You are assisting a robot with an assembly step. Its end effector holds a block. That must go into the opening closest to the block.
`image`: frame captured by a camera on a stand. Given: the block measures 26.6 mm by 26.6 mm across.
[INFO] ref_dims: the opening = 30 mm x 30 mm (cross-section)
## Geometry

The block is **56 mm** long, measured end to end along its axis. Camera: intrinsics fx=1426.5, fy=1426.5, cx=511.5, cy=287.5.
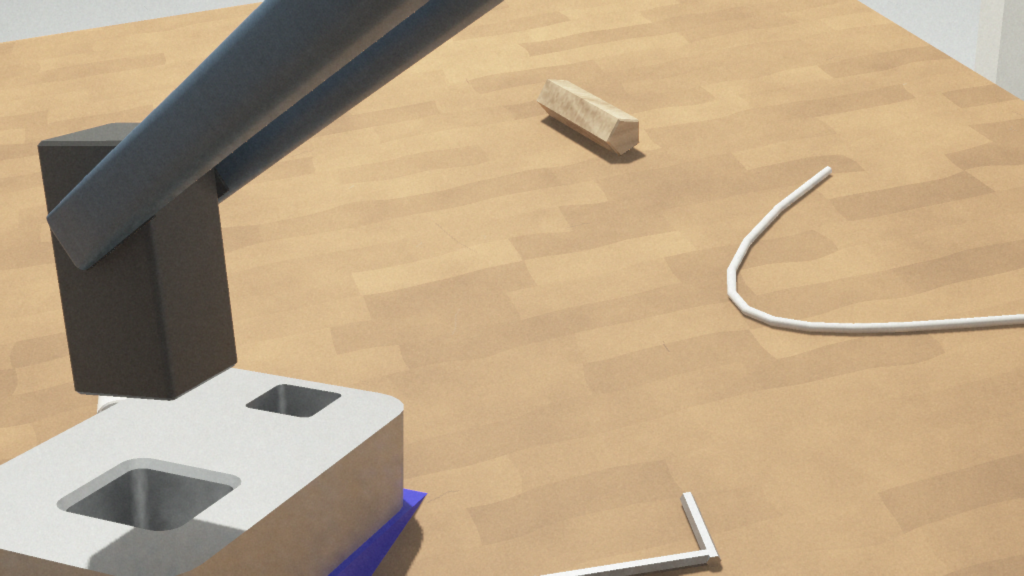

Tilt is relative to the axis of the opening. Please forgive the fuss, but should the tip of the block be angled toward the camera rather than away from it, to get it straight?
No

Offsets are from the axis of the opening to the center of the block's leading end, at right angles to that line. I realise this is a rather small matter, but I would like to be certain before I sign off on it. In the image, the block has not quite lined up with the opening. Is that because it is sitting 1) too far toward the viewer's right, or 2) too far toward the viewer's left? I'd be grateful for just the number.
1

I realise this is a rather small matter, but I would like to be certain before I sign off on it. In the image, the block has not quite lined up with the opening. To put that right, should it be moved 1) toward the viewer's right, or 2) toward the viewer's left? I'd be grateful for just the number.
2

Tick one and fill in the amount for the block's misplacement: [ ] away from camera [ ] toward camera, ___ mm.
Toward camera, 15.8 mm

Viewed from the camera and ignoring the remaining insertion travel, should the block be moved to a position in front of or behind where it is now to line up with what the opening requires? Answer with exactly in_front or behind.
behind

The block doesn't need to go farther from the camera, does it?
Yes, it does.

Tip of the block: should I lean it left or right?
Left.
